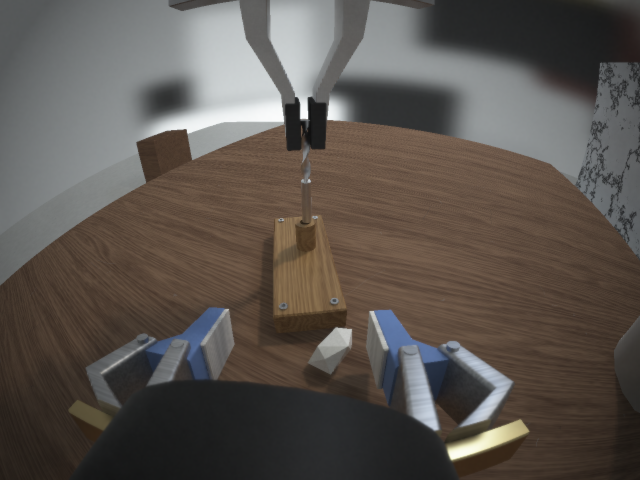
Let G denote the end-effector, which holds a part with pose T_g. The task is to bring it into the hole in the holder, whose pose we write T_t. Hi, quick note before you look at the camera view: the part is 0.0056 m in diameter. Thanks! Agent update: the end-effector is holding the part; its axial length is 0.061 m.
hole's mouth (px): (305, 221)
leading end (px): (306, 221)
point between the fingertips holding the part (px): (304, 143)
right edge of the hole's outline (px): (310, 221)
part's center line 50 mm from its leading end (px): (305, 141)
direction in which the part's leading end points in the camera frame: [-0.01, 0.78, 0.63]
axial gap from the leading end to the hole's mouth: 0.3 mm
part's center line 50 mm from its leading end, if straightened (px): (303, 139)
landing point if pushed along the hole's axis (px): (306, 221)

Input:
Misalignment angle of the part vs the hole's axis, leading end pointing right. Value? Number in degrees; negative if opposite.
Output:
-1

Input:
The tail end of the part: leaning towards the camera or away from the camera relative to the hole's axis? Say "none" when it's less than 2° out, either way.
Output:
towards

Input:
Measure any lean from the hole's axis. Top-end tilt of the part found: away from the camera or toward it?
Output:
The top end is tilted 4° toward the camera.

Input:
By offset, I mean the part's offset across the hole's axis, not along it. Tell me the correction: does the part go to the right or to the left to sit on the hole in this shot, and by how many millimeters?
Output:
To the left, 1.0 millimeters

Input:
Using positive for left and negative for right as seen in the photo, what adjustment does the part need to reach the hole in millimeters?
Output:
+1.0 mm
